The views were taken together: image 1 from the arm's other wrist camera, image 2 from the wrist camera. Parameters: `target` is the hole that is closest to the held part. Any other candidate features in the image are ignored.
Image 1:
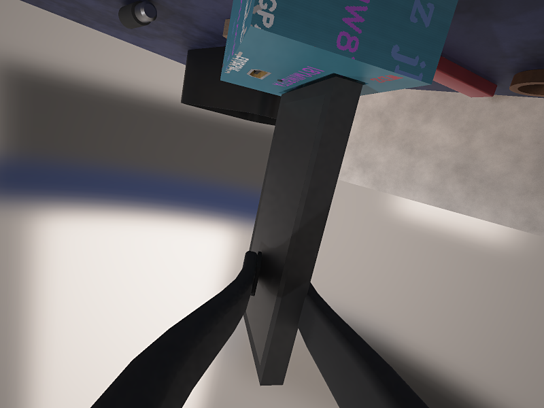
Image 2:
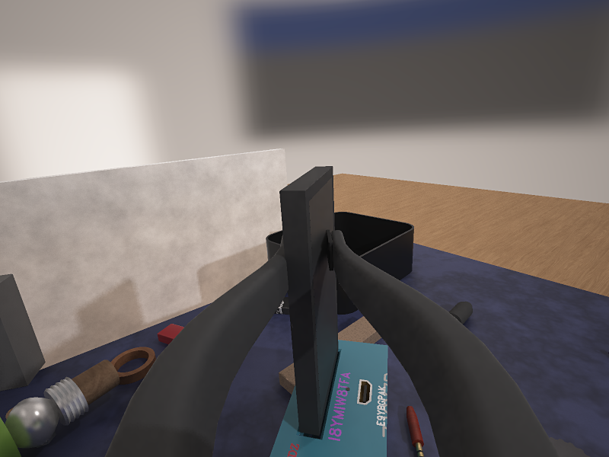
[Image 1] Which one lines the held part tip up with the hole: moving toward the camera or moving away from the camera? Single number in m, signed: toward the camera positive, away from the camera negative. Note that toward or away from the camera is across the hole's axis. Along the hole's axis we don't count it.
0.0001

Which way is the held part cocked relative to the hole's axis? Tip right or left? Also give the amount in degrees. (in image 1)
0 degrees

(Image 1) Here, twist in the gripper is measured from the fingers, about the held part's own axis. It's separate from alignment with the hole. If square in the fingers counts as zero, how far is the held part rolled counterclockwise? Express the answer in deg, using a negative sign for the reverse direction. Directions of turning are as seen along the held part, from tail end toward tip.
-14

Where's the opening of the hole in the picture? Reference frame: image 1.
(312, 89)

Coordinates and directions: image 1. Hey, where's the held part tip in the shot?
(313, 90)

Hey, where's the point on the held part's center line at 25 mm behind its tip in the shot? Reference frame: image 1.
(298, 152)

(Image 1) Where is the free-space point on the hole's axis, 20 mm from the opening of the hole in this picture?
(301, 139)

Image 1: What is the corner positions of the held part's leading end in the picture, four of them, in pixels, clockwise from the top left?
(281, 93), (336, 75), (363, 83), (299, 98)

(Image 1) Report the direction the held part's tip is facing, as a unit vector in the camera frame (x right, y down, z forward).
[0.21, -0.95, -0.22]

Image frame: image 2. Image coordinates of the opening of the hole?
(322, 385)

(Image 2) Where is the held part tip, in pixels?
(321, 385)

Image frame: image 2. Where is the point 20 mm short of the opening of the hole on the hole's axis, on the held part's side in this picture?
(320, 354)

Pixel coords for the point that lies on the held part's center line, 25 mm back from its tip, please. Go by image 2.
(319, 346)

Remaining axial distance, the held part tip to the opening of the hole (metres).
0.0002 m

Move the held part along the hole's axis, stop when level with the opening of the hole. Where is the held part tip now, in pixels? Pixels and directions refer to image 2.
(321, 385)

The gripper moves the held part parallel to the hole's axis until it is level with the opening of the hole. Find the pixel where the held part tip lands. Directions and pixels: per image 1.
(313, 89)
